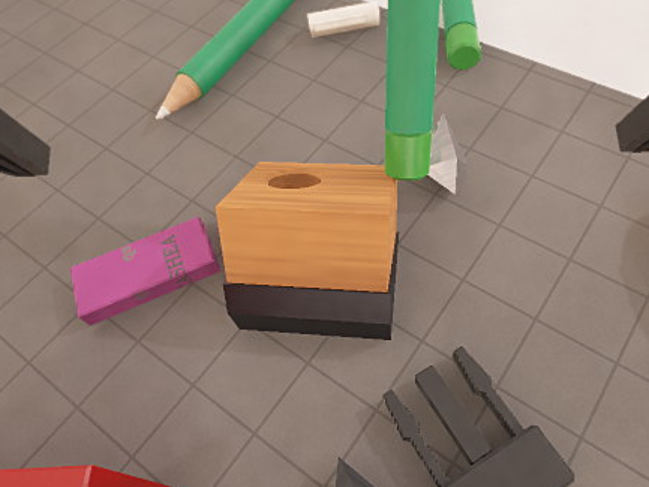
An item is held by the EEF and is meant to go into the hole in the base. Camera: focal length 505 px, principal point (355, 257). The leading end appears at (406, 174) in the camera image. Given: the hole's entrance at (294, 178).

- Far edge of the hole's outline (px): (296, 169)
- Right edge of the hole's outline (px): (320, 177)
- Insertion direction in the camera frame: [0.01, 0.88, 0.48]
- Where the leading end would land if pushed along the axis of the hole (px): (406, 177)
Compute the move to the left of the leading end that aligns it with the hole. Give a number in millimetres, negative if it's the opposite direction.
33.8
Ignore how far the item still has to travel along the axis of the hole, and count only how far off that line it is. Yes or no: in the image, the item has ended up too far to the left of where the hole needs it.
No
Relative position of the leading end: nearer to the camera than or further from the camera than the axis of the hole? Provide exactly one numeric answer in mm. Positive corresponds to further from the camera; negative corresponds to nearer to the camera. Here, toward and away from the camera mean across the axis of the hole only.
-1.2
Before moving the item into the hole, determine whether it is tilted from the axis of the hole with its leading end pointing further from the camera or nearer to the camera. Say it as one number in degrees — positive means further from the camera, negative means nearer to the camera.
0
